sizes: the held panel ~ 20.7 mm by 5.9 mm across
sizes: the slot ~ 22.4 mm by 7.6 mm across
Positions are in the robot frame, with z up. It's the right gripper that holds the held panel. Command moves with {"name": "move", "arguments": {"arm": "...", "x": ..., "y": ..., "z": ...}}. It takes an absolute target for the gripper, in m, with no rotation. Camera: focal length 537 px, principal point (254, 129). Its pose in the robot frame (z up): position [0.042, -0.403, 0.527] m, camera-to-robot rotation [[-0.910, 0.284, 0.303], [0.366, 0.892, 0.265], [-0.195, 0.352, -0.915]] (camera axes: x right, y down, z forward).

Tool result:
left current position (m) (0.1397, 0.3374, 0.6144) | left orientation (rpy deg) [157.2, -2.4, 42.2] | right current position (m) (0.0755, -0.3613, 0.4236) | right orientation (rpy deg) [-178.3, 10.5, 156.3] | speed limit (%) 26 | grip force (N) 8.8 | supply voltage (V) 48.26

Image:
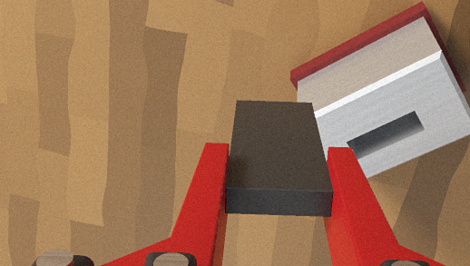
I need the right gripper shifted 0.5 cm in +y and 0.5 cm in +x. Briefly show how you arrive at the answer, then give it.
Now at (0.0755, -0.3613, 0.4236)
Move by (0.0050, 0.0050, 0.0000)
x: 0.0755 + 0.0050 = 0.0805
y: -0.3613 + 0.0050 = -0.3563
z: 0.4236 + 0.0000 = 0.4236
So: {"name": "move", "arguments": {"arm": "right", "x": 0.0805, "y": -0.3563, "z": 0.4236}}
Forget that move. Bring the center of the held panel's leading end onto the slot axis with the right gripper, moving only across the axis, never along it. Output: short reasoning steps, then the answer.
Now at (0.0755, -0.3613, 0.4236)
Move by (-0.0253, 0.0250, -0.0062)
x: 0.0755 - 0.0253 = 0.0502
y: -0.3613 + 0.0250 = -0.3363
z: 0.4236 - 0.0062 = 0.4174
So: {"name": "move", "arguments": {"arm": "right", "x": 0.0502, "y": -0.3363, "z": 0.4174}}
